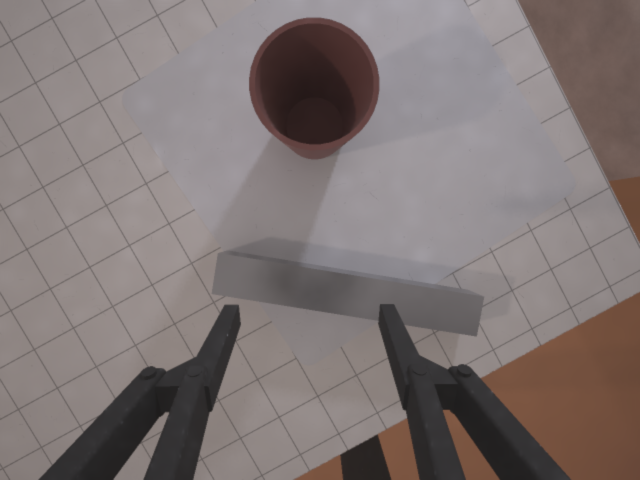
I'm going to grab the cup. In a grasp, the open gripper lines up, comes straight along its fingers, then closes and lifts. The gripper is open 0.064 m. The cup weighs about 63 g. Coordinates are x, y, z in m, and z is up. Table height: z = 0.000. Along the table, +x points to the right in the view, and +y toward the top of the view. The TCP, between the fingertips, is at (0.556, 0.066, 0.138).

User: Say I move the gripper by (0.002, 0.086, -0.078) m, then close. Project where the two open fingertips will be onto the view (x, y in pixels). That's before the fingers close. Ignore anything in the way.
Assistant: (267, 158) and (361, 159)

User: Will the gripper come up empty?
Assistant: Yes
